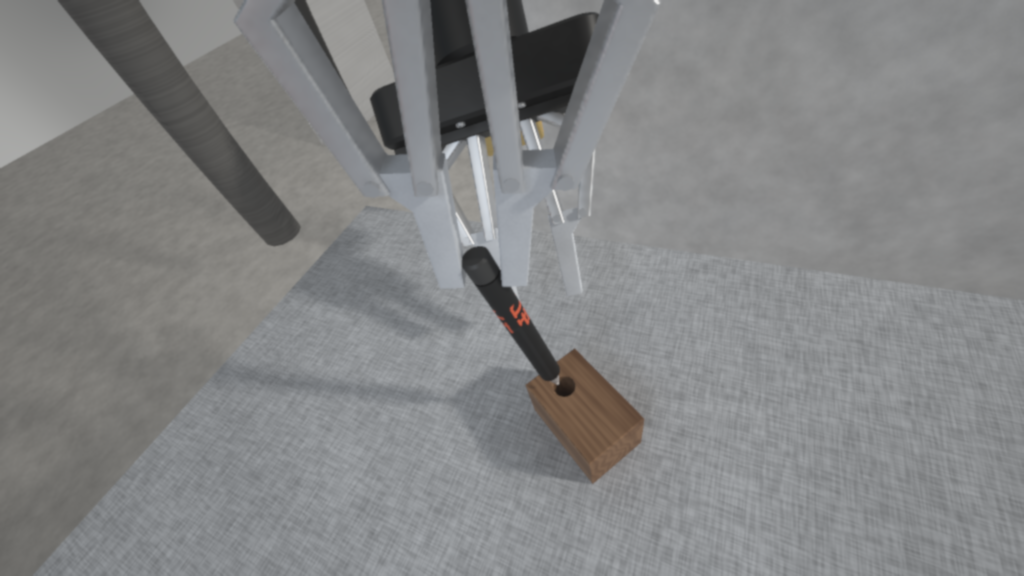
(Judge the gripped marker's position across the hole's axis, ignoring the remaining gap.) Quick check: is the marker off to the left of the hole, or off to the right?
It's off to the left.
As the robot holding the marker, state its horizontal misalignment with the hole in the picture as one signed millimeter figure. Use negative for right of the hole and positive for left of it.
+3.1 mm
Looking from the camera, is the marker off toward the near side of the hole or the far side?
Near side
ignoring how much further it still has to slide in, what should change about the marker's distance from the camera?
make it farther
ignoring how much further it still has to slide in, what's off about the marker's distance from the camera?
it's too close
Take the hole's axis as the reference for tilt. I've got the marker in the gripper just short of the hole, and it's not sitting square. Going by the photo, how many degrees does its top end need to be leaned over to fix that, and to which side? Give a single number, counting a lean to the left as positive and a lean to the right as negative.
-10°
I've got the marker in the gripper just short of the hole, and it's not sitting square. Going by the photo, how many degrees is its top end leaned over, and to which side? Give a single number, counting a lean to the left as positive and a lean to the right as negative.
10°
